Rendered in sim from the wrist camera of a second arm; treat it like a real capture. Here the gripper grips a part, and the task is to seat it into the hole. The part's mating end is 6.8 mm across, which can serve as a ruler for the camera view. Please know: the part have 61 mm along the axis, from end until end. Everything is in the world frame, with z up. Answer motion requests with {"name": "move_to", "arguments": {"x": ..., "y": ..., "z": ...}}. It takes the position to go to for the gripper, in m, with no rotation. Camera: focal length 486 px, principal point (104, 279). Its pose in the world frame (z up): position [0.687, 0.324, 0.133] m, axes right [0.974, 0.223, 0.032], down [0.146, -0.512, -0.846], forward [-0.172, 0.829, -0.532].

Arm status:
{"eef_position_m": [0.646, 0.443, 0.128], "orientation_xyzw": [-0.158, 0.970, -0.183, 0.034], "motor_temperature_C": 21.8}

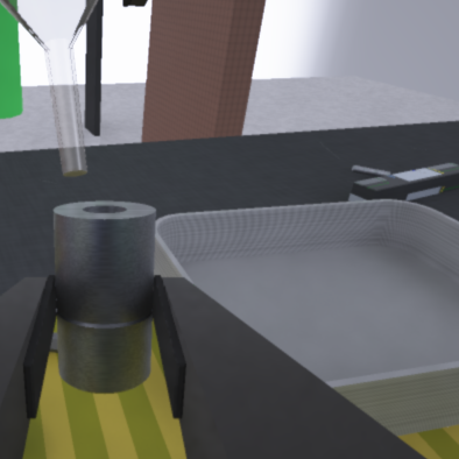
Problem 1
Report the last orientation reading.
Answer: [-0.158, 0.970, -0.183, 0.034]
